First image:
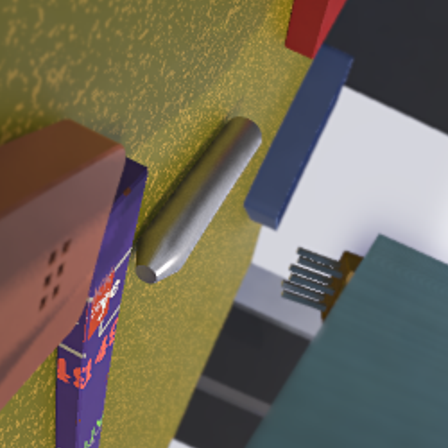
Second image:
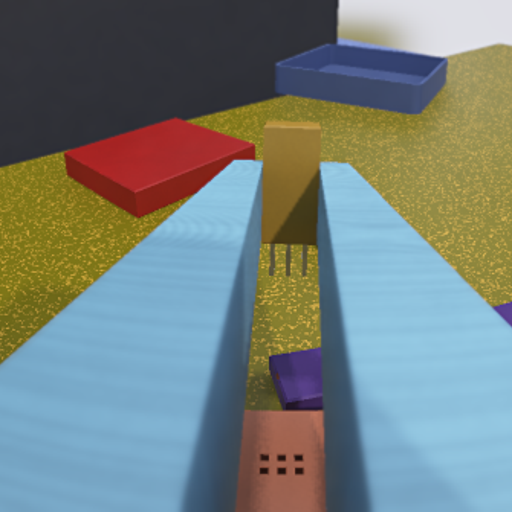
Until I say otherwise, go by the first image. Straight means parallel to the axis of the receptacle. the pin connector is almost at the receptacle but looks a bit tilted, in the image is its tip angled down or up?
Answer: its tip is angled down.

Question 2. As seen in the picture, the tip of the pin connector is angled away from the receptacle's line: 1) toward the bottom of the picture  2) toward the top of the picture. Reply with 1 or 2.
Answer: 1

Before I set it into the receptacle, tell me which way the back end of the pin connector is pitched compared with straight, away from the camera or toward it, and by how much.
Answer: Away from the camera by 10°

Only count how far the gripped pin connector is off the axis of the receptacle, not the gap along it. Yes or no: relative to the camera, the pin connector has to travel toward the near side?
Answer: Yes

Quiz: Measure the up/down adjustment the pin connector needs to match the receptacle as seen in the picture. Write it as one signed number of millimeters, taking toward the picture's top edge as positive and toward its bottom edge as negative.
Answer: -15.6 mm

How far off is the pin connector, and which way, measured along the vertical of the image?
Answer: 15.6 mm toward the top
